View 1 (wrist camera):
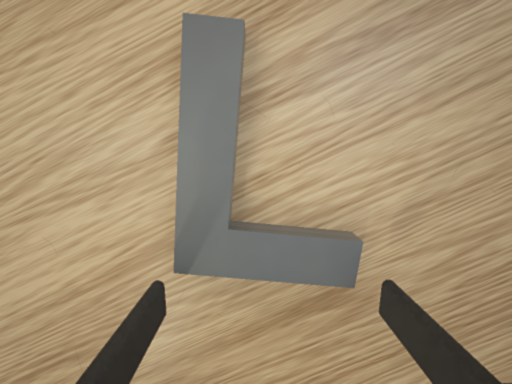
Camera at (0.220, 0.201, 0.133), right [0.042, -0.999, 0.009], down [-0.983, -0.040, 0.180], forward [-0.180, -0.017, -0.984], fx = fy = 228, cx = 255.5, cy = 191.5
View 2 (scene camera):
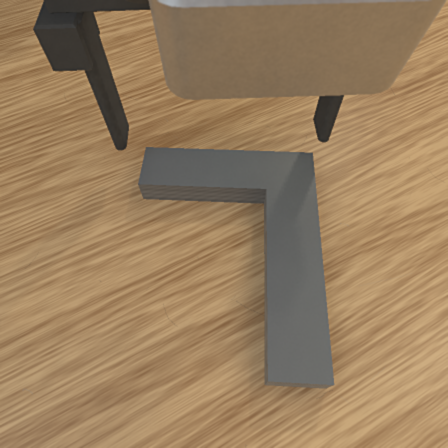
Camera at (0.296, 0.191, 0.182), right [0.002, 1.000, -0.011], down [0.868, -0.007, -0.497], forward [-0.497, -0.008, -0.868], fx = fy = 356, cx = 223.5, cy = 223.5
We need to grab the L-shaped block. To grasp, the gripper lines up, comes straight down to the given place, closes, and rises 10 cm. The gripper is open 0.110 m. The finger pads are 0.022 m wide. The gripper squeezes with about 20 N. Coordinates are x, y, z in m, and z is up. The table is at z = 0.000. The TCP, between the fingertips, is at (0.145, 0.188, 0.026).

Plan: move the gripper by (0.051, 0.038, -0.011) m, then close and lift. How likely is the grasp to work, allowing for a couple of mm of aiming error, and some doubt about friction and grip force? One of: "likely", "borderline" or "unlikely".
borderline

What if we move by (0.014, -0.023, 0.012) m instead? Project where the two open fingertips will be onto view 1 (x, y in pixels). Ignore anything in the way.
(207, 287) and (447, 286)
